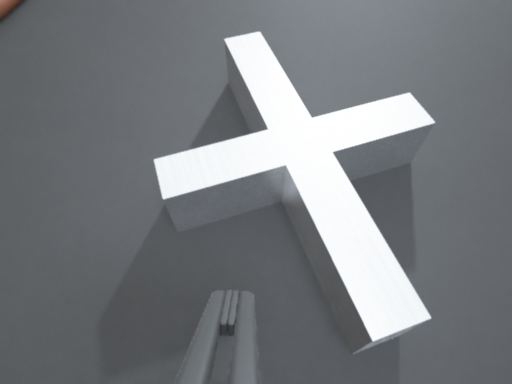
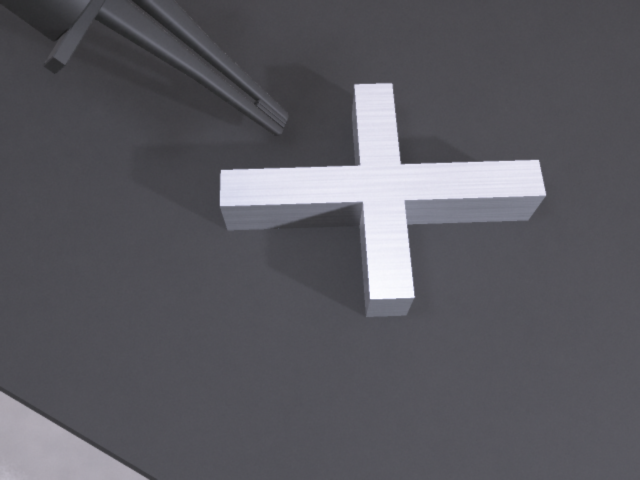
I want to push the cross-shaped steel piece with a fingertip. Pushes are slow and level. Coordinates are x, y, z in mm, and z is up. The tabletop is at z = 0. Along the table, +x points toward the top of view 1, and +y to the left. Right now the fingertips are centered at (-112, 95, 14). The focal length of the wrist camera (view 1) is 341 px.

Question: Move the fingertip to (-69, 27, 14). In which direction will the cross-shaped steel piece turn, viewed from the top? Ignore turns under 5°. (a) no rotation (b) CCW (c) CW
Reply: b
